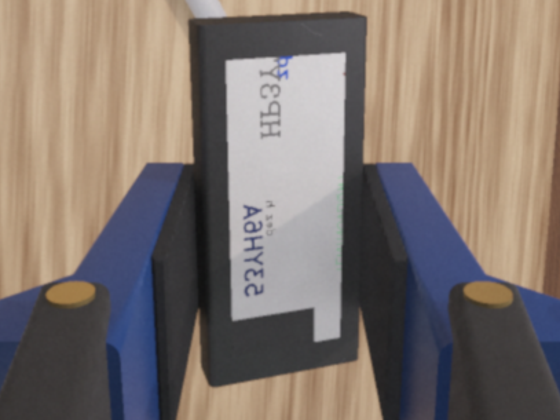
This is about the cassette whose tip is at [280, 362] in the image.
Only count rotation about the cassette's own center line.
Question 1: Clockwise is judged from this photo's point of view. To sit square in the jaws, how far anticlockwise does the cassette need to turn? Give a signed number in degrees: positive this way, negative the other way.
-18

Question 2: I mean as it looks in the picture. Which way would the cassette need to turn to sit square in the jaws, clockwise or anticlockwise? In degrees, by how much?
18° clockwise
